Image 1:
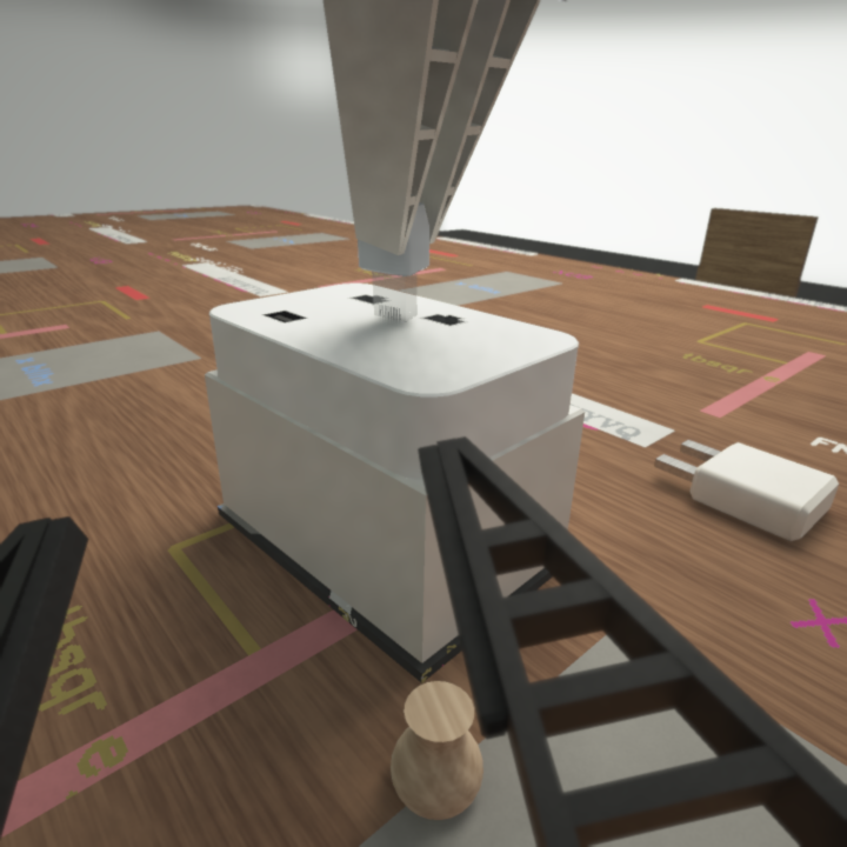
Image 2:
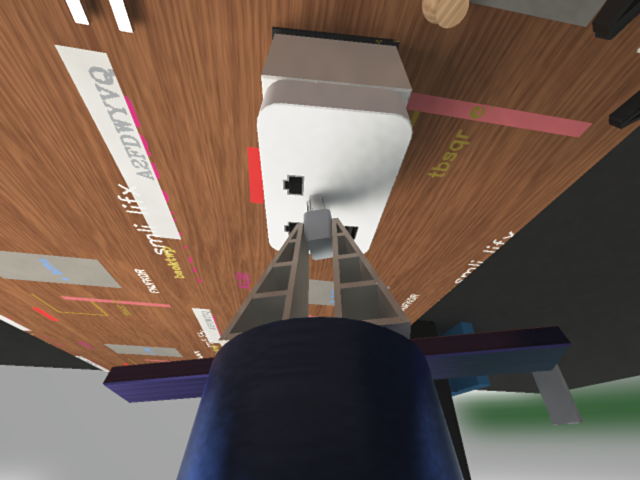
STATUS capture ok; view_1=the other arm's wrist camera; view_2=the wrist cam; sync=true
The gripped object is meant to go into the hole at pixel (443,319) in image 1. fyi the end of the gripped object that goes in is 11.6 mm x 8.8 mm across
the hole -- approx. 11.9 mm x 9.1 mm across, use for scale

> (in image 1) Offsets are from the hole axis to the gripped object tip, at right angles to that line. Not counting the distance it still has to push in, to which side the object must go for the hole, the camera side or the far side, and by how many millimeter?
To the far side, 2.2 mm.

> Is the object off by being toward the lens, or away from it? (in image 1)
Toward the lens, 2.2 mm.

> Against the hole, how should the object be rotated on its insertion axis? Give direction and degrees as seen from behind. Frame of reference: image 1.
Clockwise 15°

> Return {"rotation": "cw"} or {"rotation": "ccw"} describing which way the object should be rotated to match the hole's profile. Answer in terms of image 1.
{"rotation": "cw"}

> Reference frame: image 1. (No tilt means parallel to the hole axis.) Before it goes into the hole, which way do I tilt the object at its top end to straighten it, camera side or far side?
Far side

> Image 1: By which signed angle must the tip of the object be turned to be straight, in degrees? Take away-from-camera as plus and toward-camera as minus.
-6°

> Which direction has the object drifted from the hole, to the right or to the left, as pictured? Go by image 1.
It has drifted to the left.

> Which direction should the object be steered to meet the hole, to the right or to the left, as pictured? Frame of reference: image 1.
It should be steered to the right.

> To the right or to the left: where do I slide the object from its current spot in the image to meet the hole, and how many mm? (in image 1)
To the right, 15.0 mm
